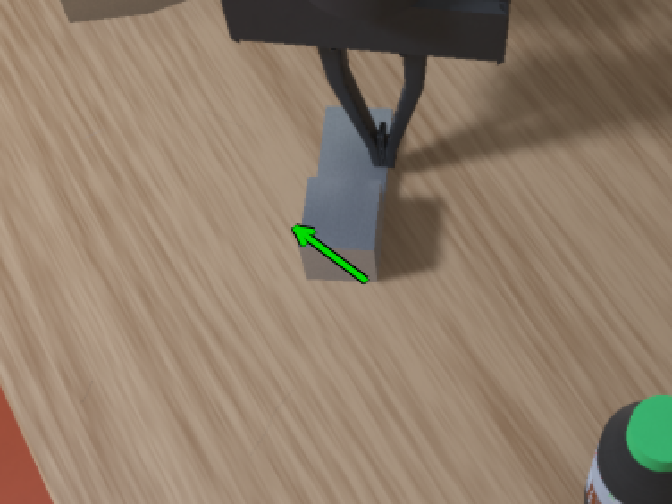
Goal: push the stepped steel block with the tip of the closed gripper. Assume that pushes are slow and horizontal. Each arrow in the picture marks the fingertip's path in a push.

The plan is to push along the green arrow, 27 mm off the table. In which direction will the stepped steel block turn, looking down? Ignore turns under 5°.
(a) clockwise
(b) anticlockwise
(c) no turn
a
